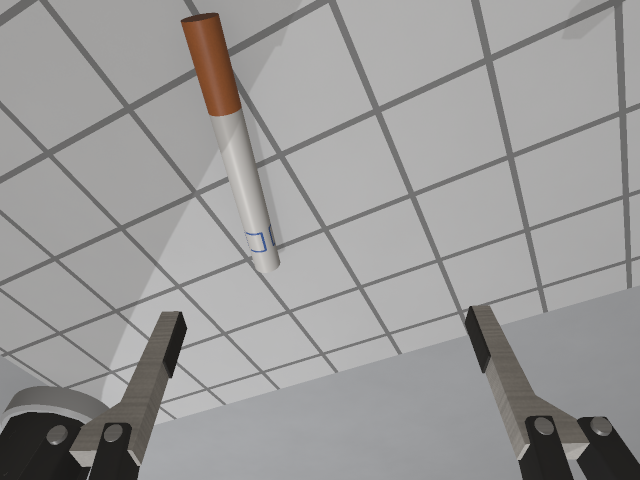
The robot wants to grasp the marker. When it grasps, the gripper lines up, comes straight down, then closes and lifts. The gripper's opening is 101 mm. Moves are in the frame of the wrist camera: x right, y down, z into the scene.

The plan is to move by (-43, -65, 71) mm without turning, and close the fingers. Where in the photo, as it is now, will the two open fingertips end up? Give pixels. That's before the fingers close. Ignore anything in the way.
(147, 171) and (338, 167)

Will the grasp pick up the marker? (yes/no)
yes
